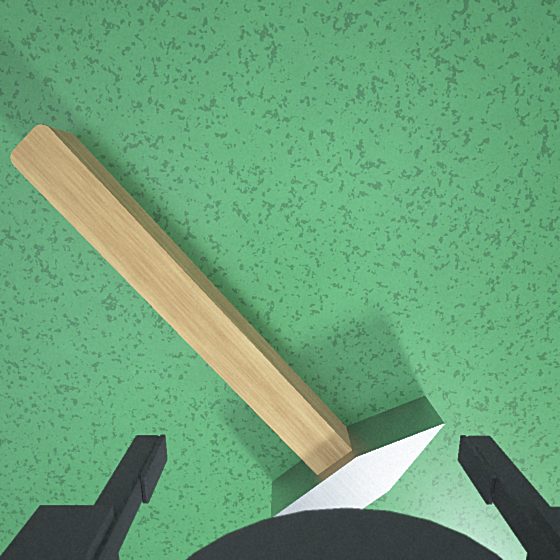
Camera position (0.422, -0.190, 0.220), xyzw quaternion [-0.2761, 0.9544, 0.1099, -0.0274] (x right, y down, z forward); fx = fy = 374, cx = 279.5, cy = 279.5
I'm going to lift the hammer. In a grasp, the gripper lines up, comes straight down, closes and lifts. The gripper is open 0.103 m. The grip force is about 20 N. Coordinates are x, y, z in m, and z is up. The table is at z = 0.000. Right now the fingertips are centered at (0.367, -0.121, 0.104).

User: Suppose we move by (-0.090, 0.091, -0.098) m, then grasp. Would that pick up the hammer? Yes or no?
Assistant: No

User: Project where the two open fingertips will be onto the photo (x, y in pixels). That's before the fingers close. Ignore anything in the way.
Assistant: (262, 512) and (413, 513)

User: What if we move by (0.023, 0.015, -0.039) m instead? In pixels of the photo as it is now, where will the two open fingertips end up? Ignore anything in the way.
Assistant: (134, 390) and (359, 390)

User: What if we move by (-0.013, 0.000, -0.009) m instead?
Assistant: (204, 446) and (474, 447)
